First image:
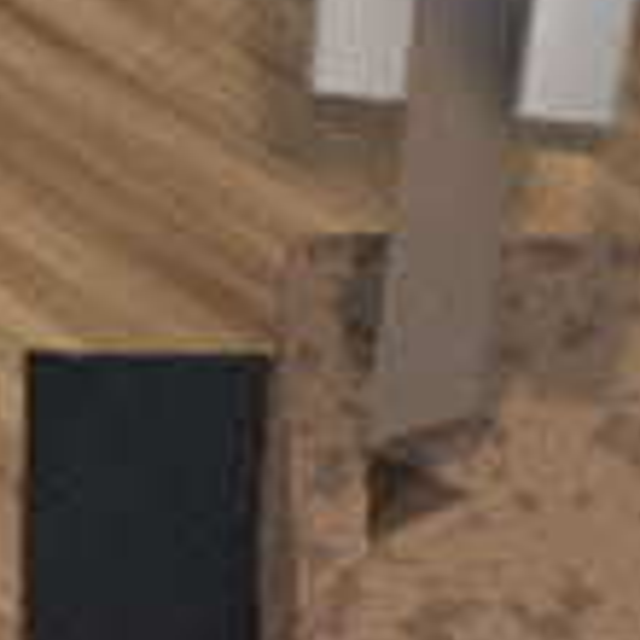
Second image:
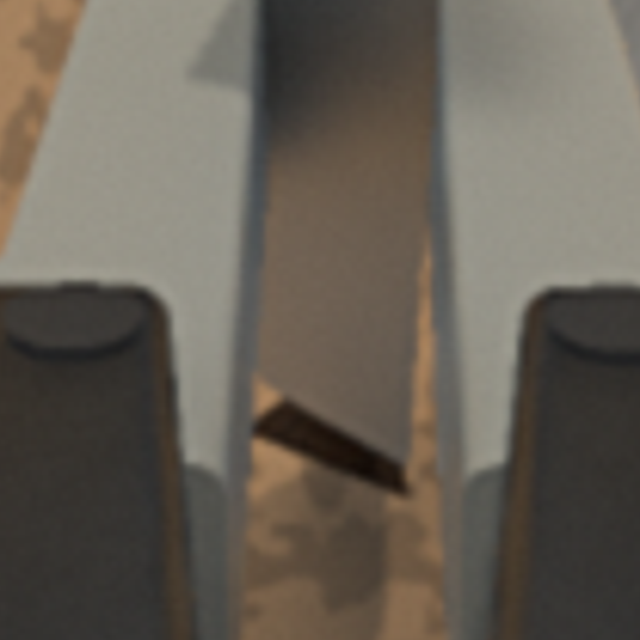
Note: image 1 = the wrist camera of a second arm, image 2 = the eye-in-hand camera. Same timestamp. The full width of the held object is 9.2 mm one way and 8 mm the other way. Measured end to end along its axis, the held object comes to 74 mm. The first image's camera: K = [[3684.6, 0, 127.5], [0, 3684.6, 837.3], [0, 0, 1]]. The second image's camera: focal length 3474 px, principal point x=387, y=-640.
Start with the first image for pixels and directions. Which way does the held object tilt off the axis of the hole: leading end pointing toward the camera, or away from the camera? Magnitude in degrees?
Away, 3 degrees
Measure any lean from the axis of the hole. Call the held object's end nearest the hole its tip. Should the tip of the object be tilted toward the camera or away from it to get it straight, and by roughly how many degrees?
Toward the camera, 3°
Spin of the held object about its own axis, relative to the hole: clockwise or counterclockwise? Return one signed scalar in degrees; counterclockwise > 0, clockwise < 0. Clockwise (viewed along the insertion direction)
-8
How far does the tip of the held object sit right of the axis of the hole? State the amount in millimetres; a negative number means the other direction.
-1
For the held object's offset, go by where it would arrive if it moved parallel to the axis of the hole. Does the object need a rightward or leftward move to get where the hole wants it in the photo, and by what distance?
Rightward, 1 mm
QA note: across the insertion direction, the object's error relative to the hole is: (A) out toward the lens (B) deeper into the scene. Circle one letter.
B
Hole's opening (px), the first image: x=402, y=493
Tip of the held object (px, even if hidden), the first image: x=404, y=410
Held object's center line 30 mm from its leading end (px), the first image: x=443, y=119
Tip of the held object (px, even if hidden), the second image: x=359, y=386
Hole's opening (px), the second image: x=344, y=416
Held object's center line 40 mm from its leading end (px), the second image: x=370, y=39
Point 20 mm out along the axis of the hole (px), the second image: x=351, y=288
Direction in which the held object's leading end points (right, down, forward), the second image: [-0.02, 0.62, 0.79]
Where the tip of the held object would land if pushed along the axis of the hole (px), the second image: x=356, y=434
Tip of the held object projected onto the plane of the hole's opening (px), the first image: x=395, y=483
